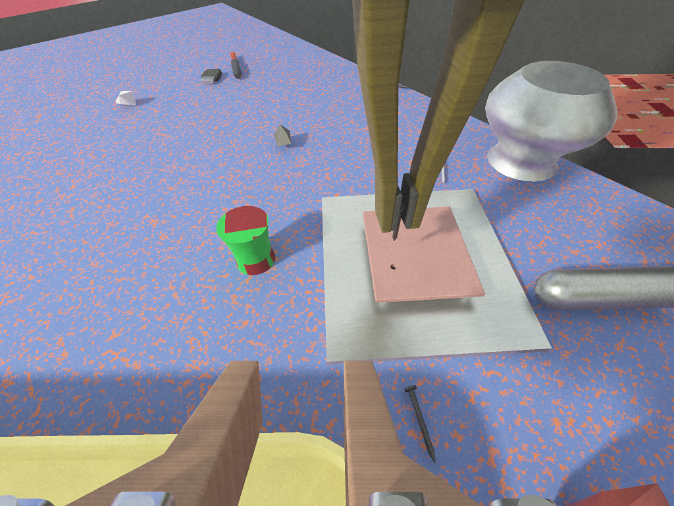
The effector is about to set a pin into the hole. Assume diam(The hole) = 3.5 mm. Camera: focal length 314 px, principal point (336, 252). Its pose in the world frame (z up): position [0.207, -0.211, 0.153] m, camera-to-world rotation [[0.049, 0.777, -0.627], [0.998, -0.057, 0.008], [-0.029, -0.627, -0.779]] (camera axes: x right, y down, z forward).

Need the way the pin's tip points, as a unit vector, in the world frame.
[-0.15, 0.03, -0.99]

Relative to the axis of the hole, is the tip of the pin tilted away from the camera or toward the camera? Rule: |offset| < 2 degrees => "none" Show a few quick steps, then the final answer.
If it were straight, the pin would be seen about 42° from end-on
It's seen about 33° from end-on
Its upper end leans 42 - 33 = 9° toward the camera, so its tip points away from the camera
Answer: away

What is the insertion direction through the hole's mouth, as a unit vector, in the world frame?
[0.00, 0.00, -1.00]

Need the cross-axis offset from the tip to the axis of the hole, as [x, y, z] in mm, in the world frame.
[5.6, 0.5, 0.0]

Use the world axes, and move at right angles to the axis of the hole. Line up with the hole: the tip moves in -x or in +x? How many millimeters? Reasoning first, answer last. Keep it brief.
Move right ≈ 2.1 mm, along [0.29, 0.96, 0.00]
Move away from the camera ≈ -5.2 mm, along [-0.96, 0.29, 0.00]
x: 2.1 × 0.29 + -5.2 × -0.96 = 5.6 mm
Answer: +x, 5.6 mm

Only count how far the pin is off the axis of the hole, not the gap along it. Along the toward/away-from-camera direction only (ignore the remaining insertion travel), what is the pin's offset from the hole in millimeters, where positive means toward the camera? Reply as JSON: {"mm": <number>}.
{"mm": -5.2}

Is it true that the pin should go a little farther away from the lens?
No

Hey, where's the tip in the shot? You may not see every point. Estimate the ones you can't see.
(393, 240)

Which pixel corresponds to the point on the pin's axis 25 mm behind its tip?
(399, 211)

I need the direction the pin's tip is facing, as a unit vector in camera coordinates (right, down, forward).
[0.05, 0.50, 0.86]

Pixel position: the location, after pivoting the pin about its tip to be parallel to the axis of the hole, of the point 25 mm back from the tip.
(400, 204)

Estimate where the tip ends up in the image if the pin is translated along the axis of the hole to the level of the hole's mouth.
(390, 258)

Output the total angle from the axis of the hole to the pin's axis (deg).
9 degrees
